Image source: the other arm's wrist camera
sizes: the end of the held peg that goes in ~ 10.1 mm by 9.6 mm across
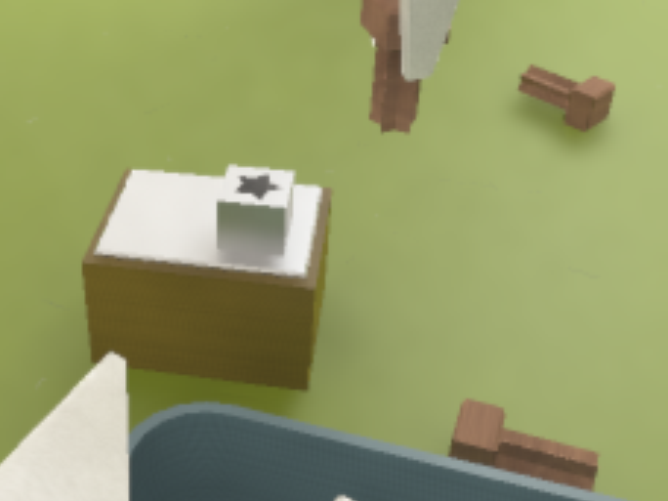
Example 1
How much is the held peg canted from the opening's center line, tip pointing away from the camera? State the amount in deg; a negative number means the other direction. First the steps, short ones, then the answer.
Tip at (393, 123)
10 mm back along its center line: (397, 82)
If it were straight, that would be at (397, 82)
The difference has a component of 0.0 px closer to the camera
At about 2.22 px/mm, that's 0.0 / 2.22 = 0.0 mm
Its tail end leans asin(0.0 / 10) = 0° that way
So: 0
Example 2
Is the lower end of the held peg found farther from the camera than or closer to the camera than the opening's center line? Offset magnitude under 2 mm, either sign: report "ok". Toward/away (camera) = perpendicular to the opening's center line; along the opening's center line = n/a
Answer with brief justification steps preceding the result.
Tip at (393, 123), opening at (256, 185)
Gap along the axis ≈ 19.0 mm
Pushed straight in, it lands at (385, 196)
Its miss has a component of 2.7 px closer to the camera
Scale that way ≈ 2.4 px/mm
Offset = 2.7 / 2.4 = 1.1 mm
So: ok
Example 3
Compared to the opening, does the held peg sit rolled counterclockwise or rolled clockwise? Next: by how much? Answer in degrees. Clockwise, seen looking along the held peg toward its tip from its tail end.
Can't tell exactly from this view: probably between 21° counterclockwise and 50° counterclockwise. A closer look or another angle would help.
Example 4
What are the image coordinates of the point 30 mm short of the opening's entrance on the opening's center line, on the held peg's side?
(259, 69)
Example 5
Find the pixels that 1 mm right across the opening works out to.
4.3
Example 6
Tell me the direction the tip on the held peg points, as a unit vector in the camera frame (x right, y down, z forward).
[0.02, 0.81, 0.59]
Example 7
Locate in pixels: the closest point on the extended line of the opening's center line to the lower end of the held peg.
(258, 114)
